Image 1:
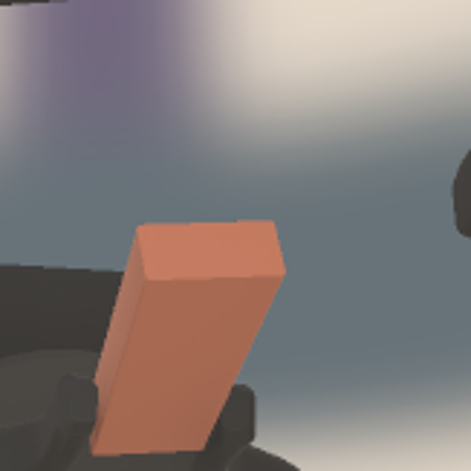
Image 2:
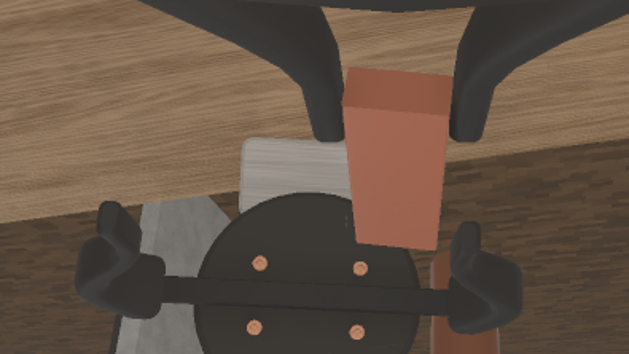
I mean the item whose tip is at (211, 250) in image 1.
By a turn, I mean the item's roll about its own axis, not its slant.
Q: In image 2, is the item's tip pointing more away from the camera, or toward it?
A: away
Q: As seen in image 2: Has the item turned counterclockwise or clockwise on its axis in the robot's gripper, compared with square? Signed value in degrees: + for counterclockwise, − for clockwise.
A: -6.6
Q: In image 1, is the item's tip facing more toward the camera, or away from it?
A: toward
